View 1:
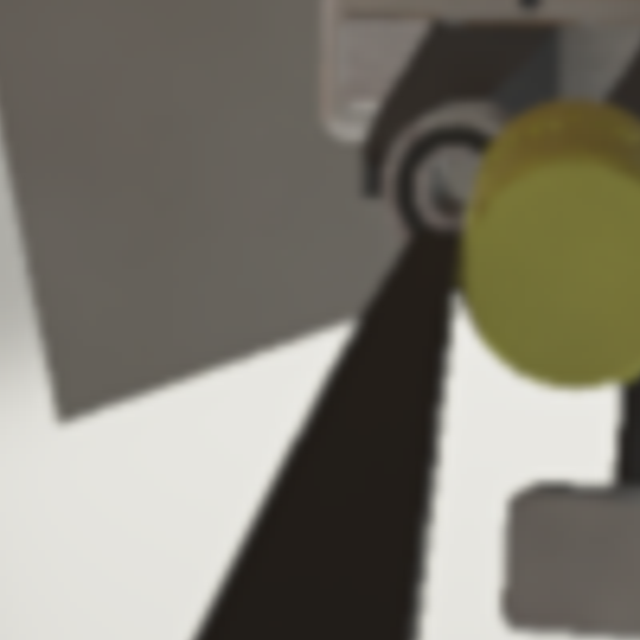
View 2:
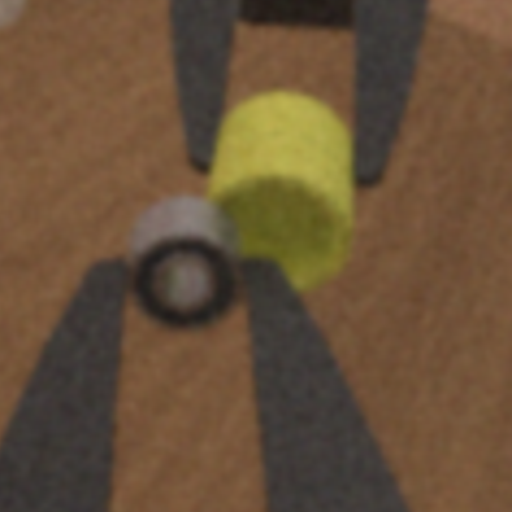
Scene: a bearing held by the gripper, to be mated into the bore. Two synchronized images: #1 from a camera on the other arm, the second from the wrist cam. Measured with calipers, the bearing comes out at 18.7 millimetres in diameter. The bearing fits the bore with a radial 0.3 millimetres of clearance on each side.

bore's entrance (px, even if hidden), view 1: (576,203)
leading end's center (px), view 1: (455,189)
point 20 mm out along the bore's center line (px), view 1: (576,156)
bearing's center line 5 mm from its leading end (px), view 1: (465,181)
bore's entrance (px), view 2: (276,235)
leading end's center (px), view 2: (184,246)
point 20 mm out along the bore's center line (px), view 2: (267,328)
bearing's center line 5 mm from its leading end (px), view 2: (184,266)
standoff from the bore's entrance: 5 mm
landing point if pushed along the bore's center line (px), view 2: (188,227)
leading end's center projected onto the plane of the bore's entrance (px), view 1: (452,200)

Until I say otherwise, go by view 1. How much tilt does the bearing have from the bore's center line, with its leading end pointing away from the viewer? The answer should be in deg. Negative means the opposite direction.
-4

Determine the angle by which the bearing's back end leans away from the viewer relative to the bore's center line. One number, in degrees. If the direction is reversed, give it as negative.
4

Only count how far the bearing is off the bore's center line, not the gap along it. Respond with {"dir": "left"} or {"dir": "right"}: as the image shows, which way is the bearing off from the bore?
{"dir": "left"}

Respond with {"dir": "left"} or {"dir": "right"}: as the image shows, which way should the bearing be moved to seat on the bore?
{"dir": "right"}
